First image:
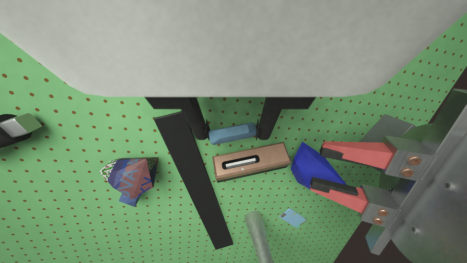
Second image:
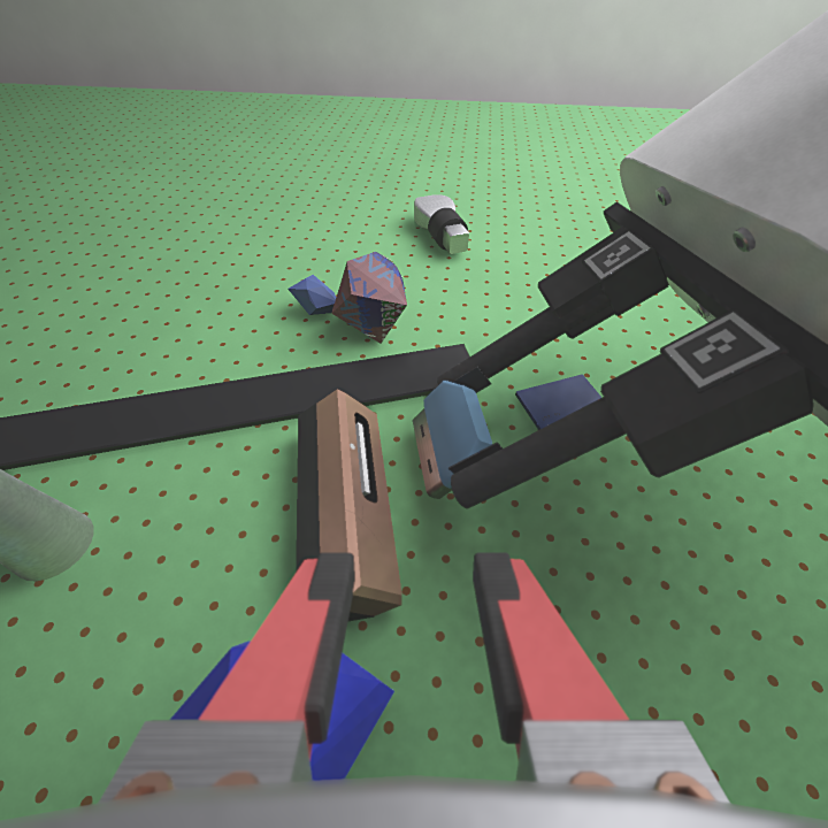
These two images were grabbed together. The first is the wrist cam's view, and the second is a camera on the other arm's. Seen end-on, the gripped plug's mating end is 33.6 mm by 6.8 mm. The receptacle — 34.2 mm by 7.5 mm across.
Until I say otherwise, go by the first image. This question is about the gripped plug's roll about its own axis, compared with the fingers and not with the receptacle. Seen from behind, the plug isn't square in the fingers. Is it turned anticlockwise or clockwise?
anticlockwise

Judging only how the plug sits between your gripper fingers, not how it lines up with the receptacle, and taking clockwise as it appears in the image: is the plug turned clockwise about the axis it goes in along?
No

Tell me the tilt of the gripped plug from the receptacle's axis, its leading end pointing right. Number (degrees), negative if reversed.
-4

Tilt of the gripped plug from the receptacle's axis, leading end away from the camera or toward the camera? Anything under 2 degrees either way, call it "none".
away

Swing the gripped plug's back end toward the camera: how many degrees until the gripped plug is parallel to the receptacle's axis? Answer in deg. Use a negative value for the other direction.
-16

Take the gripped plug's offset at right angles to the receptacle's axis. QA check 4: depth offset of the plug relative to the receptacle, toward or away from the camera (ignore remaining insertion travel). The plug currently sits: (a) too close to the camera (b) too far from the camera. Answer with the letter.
b

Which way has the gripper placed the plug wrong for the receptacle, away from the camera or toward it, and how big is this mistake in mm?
Away from the camera, 20.4 mm.
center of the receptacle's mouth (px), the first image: x=240, y=162
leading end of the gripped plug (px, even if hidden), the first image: x=231, y=136
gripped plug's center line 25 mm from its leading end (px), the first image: x=233, y=131
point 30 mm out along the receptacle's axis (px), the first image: x=241, y=150
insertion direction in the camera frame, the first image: [0.00, 0.45, 0.89]
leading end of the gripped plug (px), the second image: x=425, y=456
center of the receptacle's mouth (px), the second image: x=365, y=454
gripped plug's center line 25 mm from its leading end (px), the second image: x=473, y=416
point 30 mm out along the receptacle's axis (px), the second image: x=441, y=409
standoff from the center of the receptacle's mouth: 9.8 mm
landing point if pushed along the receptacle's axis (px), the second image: x=404, y=468
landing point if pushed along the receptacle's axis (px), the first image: x=231, y=140

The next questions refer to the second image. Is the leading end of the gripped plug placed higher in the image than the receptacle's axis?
no

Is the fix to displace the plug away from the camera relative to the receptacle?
No

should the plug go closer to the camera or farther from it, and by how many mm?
closer to the camera, 19.2 mm
